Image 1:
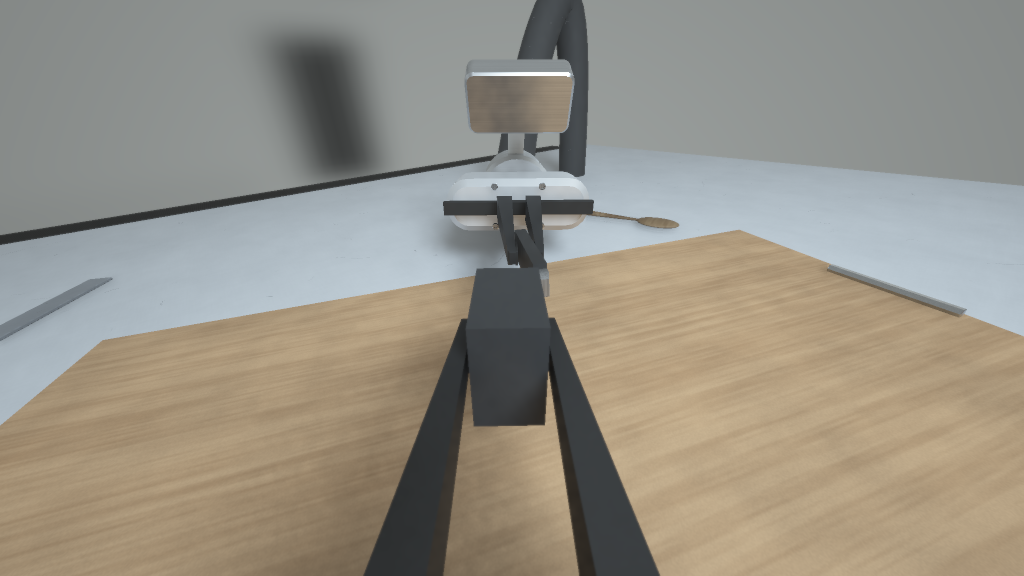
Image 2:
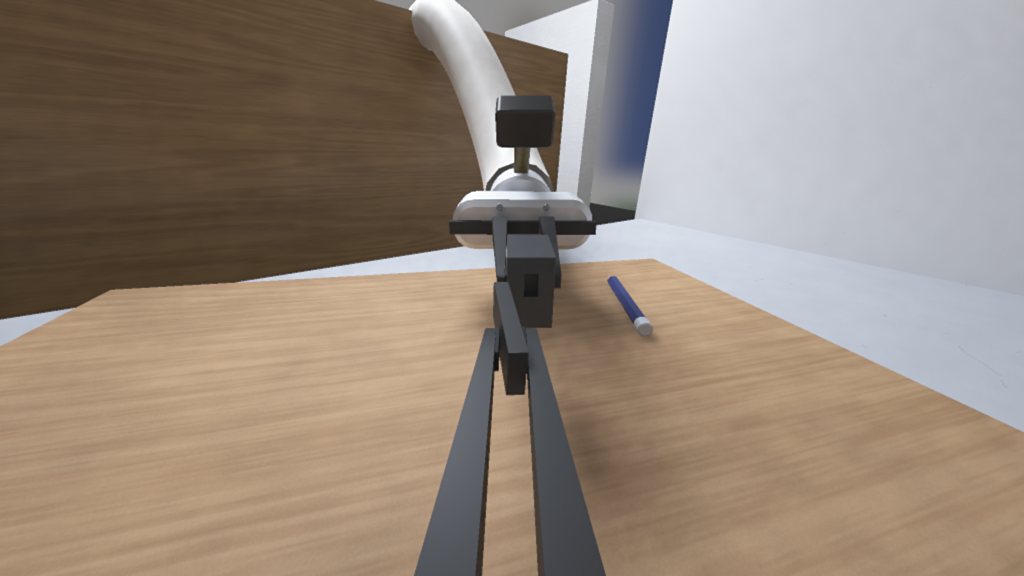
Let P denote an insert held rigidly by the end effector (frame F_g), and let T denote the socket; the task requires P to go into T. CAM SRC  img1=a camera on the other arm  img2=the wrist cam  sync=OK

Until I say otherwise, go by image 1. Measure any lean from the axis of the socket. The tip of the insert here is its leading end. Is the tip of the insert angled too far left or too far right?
Too far right

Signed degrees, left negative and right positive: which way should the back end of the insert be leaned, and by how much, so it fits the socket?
+8°

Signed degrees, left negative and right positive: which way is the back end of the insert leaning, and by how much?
-8°

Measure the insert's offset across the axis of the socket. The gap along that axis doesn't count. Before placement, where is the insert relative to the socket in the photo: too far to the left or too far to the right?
It's too far to the right.

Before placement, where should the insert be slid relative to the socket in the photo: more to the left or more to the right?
It should be slid more to the left.

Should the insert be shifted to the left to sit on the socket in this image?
Yes
